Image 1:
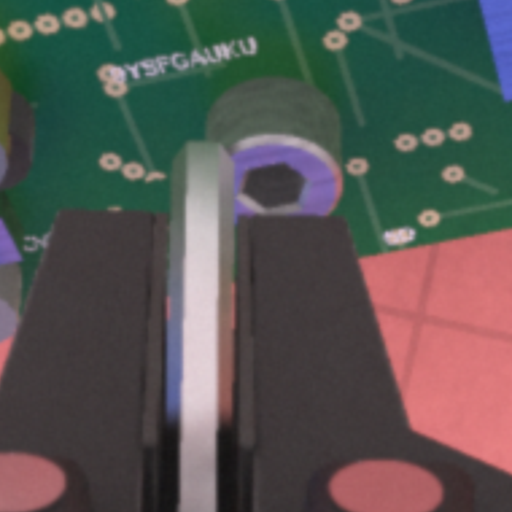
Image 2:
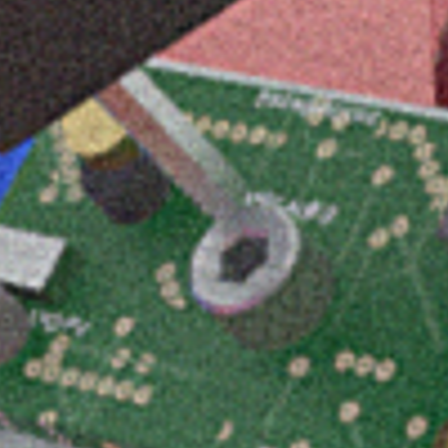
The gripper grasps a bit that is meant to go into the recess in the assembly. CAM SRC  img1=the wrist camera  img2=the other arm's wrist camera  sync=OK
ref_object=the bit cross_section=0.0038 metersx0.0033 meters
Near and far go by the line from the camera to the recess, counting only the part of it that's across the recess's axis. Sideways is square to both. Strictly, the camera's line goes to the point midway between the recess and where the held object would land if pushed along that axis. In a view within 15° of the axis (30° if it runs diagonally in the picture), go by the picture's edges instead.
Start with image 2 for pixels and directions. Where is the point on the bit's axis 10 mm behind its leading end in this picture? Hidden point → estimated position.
(150, 120)
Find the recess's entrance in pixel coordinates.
(240, 255)
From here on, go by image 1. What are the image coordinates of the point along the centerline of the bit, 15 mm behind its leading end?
(200, 342)
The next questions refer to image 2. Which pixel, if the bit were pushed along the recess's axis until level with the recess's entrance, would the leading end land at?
(227, 200)
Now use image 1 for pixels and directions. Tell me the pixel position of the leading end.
(203, 159)
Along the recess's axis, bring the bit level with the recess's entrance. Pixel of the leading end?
(203, 157)
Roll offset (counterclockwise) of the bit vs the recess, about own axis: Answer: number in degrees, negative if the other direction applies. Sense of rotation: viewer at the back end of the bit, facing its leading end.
-18
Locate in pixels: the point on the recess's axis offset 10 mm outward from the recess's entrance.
(275, 309)
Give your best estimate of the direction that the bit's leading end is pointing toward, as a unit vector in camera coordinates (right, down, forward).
[-0.01, -0.82, 0.57]
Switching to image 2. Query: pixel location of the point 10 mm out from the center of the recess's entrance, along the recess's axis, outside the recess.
(164, 177)
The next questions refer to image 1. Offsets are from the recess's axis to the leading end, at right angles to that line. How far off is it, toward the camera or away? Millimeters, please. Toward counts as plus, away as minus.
+2.7 mm
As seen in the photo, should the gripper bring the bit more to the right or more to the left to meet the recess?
It should bring it more to the right.
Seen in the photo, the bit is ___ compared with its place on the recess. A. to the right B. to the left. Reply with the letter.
B
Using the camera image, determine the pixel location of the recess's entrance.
(274, 190)
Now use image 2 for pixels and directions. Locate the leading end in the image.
(226, 199)
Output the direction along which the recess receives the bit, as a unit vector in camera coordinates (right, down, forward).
[0.46, 0.42, 0.79]
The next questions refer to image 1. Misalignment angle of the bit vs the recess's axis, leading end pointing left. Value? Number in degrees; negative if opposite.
0
